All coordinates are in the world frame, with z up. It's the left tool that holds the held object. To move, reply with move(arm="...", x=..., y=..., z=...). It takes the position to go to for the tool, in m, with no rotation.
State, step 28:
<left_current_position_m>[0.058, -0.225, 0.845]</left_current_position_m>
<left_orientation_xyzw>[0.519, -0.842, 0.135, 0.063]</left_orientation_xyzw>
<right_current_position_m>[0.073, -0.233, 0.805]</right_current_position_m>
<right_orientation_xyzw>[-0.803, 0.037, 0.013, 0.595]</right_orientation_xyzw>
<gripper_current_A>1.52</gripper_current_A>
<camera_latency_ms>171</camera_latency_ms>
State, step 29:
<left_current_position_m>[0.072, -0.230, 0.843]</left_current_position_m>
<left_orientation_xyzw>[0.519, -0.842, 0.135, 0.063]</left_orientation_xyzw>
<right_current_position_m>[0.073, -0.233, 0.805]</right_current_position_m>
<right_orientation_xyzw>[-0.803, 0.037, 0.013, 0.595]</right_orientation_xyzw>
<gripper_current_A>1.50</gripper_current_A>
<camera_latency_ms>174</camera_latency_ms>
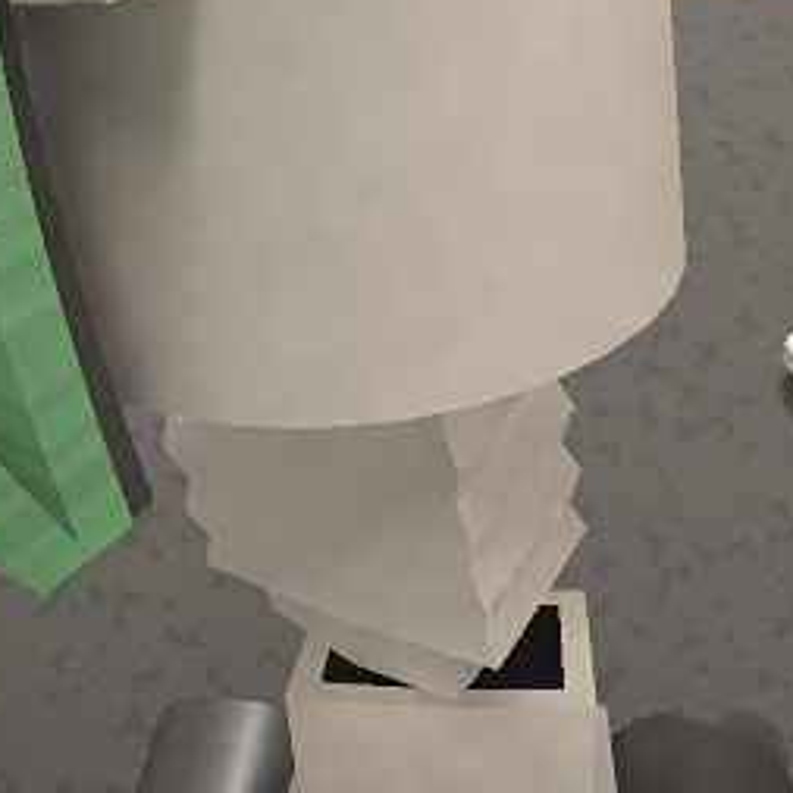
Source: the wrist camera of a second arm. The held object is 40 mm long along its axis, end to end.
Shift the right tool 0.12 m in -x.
move(arm="right", x=-0.047, y=-0.233, z=0.805)

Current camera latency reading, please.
174 ms
